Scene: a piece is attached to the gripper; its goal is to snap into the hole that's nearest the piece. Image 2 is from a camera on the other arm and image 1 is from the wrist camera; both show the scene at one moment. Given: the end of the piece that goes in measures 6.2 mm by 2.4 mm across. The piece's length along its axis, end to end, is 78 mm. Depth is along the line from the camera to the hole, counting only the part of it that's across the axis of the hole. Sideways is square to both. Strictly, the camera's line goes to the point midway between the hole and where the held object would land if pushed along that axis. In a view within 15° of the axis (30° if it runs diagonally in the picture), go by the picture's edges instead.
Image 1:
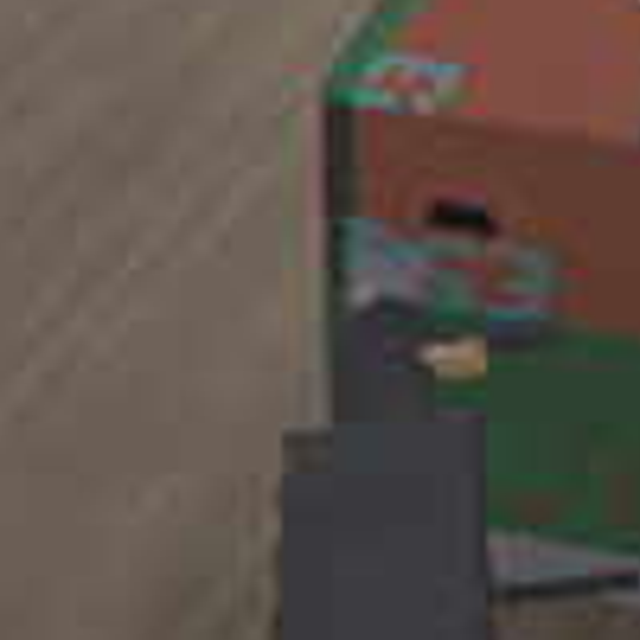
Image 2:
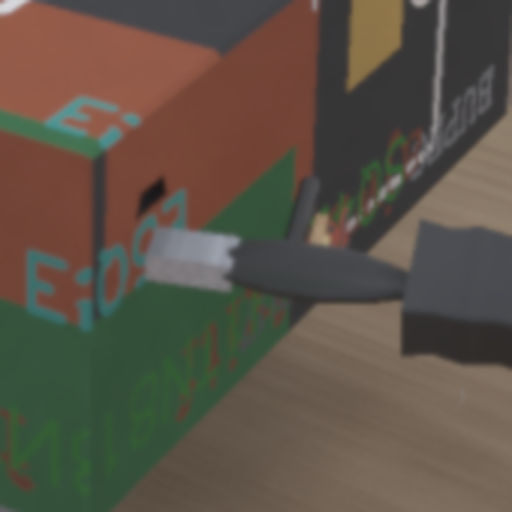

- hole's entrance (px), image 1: (461, 218)
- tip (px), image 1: (383, 252)
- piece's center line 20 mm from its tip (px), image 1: (383, 406)
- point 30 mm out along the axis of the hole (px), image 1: (352, 449)
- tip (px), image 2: (151, 250)
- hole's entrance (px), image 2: (151, 195)
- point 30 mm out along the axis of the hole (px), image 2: (428, 281)
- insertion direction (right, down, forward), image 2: [-0.80, -0.19, 0.57]
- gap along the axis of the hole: 3 mm
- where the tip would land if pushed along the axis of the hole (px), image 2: (123, 240)
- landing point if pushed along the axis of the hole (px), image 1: (395, 230)
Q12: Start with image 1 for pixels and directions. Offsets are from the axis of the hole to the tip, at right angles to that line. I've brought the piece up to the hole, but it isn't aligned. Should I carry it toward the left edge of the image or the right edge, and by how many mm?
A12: The right edge, 5 mm
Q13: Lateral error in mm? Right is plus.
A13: -5 mm
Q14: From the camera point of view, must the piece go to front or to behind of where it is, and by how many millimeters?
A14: To front, 4 mm
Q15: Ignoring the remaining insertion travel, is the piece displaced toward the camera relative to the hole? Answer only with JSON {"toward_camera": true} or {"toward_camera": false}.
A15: {"toward_camera": false}
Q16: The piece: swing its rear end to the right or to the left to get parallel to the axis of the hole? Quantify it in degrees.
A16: 15° left
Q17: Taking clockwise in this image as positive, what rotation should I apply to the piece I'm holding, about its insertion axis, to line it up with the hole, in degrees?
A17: +10°
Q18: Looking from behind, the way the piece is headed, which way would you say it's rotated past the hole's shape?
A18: Counterclockwise.
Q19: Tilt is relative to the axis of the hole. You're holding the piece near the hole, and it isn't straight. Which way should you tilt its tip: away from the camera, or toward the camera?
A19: toward
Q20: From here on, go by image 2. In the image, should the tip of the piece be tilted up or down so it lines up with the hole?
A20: up
